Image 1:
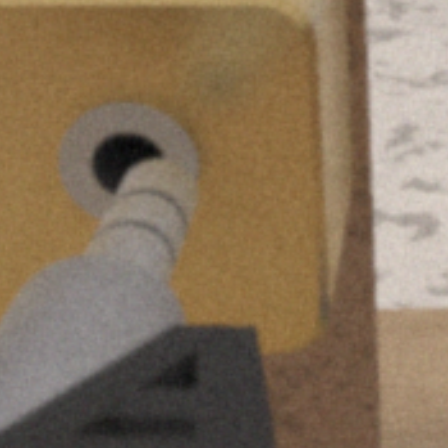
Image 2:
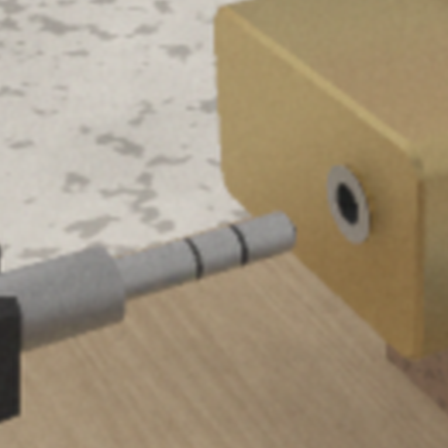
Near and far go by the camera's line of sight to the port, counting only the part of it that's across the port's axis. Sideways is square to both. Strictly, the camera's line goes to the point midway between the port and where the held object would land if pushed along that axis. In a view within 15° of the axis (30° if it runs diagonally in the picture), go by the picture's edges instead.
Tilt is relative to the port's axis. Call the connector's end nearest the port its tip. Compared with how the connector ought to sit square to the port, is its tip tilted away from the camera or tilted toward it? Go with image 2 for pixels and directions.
Away from the camera
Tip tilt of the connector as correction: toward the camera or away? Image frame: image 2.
As correction, the tip should be tilted 4.3° toward the camera.
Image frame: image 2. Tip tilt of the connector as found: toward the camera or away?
As found, the tip is tilted 4.3° away from the camera.
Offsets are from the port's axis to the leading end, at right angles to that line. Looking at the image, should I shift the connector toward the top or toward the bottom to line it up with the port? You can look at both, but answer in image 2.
Shift it toward the top of the image.
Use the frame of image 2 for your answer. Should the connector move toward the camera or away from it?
away
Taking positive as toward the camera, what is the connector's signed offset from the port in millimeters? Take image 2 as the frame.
+6.3 mm
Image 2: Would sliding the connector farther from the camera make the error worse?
No
